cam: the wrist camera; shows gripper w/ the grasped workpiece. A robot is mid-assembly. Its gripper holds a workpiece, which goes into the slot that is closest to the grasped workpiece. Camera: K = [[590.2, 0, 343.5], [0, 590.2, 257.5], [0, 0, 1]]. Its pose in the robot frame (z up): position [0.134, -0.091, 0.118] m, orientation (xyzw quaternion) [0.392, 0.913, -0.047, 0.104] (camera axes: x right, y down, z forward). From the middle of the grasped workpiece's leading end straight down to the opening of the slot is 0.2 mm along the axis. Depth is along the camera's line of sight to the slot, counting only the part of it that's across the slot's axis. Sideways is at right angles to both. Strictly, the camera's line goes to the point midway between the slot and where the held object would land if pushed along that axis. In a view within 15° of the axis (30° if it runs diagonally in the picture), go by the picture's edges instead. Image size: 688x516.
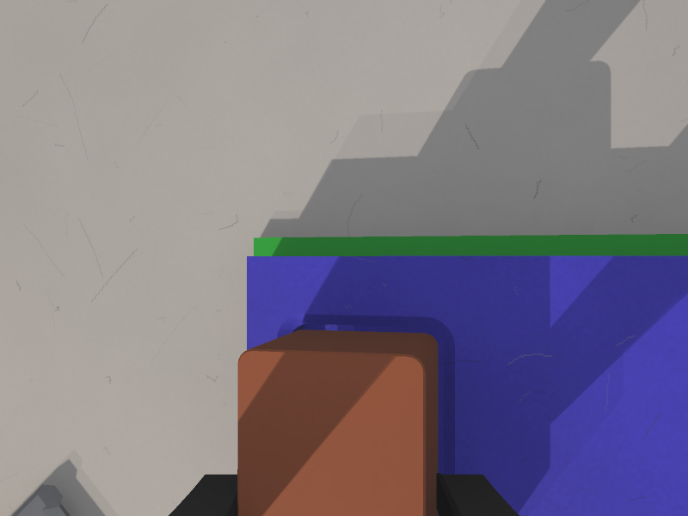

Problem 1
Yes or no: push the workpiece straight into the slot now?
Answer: Yes. It's lined up and straight, so push it straight in.
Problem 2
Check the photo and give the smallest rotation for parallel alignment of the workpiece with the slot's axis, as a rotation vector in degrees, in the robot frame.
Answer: [0, 0, 0]
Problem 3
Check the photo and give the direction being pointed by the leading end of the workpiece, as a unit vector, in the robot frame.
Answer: [0.00, 0.00, -1.00]
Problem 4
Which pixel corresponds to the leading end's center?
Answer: [362, 478]
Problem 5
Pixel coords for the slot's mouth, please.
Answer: [362, 478]
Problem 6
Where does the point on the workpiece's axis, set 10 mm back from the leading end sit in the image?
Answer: [349, 501]
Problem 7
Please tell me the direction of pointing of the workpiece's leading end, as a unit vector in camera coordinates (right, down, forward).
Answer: [0.23, 0.00, 0.97]
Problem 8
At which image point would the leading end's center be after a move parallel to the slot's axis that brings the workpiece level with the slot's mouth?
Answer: [362, 478]
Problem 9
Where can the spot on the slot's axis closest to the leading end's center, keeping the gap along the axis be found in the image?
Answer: [362, 478]
